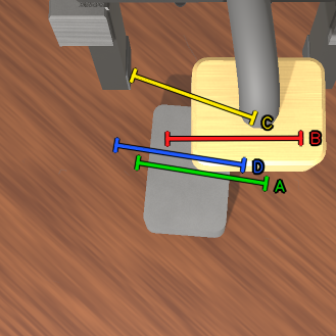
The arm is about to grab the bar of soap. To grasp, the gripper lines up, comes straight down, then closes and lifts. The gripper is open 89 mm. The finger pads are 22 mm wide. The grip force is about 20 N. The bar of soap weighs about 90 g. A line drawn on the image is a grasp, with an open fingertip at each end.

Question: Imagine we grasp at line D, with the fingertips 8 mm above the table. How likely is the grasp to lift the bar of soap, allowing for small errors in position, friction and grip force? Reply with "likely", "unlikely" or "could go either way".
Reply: likely
